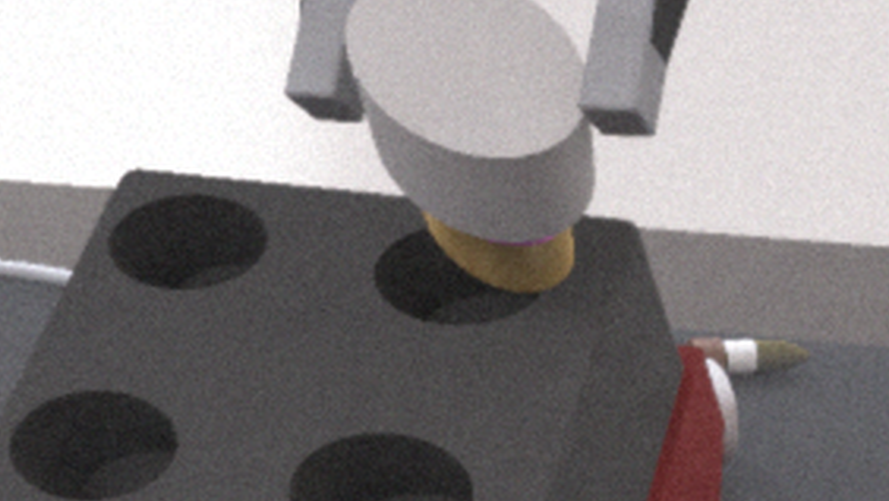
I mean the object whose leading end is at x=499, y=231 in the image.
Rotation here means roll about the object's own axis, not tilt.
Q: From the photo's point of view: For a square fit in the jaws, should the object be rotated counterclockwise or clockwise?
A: counterclockwise

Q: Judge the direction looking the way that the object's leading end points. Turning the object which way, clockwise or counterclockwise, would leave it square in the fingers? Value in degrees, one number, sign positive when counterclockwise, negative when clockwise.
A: 28

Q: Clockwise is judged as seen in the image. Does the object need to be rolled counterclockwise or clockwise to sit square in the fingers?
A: counterclockwise

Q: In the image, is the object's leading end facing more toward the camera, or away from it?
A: away
